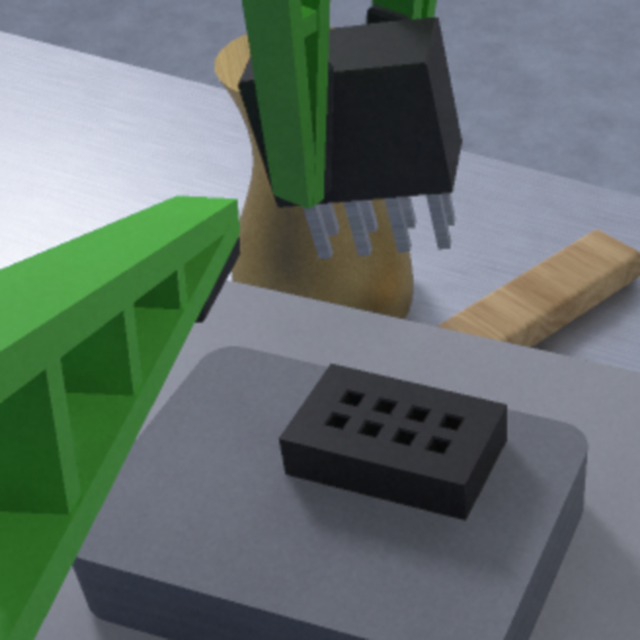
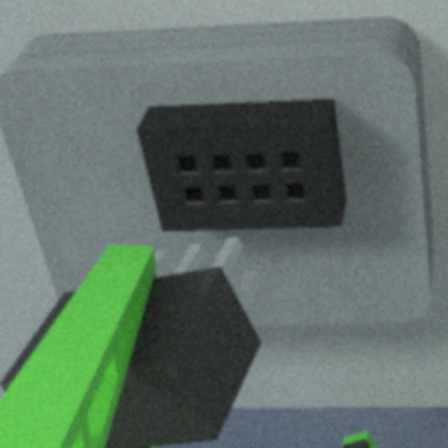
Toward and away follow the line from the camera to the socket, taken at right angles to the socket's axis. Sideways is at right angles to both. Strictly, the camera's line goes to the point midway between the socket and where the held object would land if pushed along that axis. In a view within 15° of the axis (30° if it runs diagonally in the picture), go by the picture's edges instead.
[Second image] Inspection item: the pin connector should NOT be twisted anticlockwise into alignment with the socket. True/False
True
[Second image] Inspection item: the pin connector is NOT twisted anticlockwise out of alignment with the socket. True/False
False
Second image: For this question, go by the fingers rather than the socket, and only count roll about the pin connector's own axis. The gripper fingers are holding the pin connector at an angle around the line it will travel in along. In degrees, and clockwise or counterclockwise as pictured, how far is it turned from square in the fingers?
22 degrees, counterclockwise
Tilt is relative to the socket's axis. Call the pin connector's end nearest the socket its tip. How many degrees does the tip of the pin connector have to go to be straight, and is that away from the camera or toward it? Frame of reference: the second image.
6°, away from the camera
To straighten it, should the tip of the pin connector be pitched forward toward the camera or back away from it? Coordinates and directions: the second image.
The tip should be pitched back away from the camera.
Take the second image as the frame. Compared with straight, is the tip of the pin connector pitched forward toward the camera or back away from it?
The tip is pitched forward toward the camera.
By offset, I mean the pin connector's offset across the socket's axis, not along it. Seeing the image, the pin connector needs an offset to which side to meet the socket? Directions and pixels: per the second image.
The right
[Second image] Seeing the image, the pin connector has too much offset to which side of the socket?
The left
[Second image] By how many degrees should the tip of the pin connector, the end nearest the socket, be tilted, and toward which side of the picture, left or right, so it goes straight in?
6° to the left
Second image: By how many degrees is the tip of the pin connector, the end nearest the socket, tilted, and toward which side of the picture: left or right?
6° to the right
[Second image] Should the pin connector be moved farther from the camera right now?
Yes
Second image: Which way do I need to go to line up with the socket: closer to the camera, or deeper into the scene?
Deeper into the scene.
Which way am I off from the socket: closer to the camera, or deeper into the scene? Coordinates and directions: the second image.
Closer to the camera.
